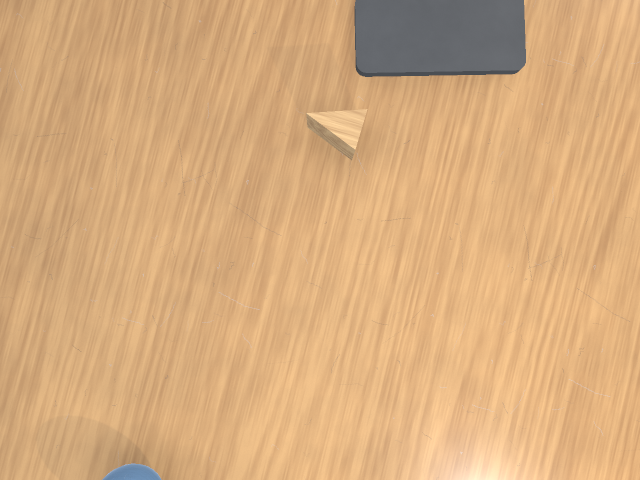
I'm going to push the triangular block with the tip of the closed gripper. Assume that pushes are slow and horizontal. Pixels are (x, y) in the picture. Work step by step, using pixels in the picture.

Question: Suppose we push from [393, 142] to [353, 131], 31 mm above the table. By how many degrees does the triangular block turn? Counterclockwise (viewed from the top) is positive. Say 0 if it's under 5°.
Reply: Center of mass: [341, 130]
The line of the push goes through the center of mass.
That leaves almost no lever to turn it.
Answer: 0
